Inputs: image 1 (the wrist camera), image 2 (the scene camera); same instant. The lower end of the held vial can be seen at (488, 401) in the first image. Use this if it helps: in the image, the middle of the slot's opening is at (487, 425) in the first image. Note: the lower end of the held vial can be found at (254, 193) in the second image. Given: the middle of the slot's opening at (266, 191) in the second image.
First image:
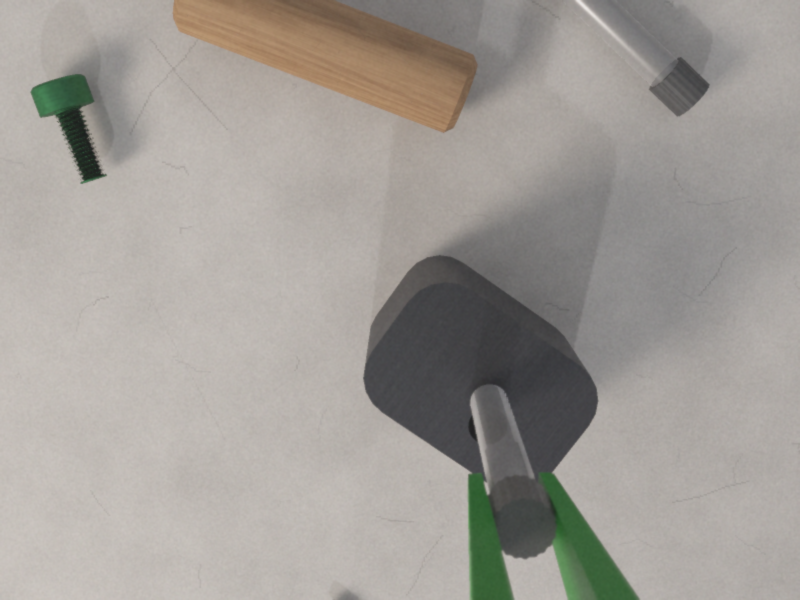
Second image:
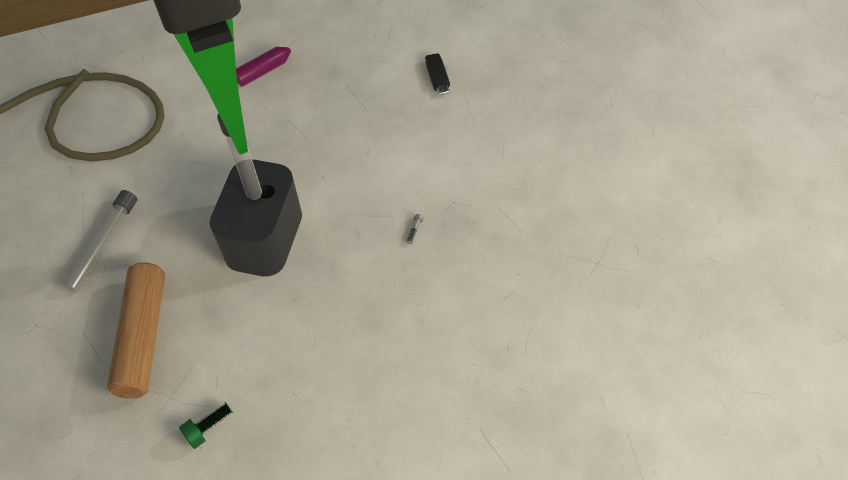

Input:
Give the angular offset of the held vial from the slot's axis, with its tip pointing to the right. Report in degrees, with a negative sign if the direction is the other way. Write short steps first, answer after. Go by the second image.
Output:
Tip at (254, 193)
30 mm back along its center line: (244, 163)
If it were straight, that would be at (244, 163)
The difference has a component of 0.0 px to the right
At about 1.78 px/mm, that's 0.0 / 1.78 = 0.0 mm
Its rear end leans asin(0.0 / 30) = 0° that way
Answer: 0
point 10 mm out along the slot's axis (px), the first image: (491, 439)
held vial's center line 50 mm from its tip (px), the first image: (510, 478)
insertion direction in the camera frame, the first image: [0.01, -0.21, 0.98]
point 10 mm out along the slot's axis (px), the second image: (263, 181)
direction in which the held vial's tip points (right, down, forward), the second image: [0.03, 0.52, 0.85]
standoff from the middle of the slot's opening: 1.7 mm
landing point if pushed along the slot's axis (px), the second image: (254, 195)
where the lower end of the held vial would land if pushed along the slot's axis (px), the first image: (488, 399)

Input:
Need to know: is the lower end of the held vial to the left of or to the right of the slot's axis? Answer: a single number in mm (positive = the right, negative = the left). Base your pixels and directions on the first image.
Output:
1.8

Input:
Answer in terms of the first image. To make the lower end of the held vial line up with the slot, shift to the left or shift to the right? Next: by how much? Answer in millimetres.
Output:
left, 1.8 mm
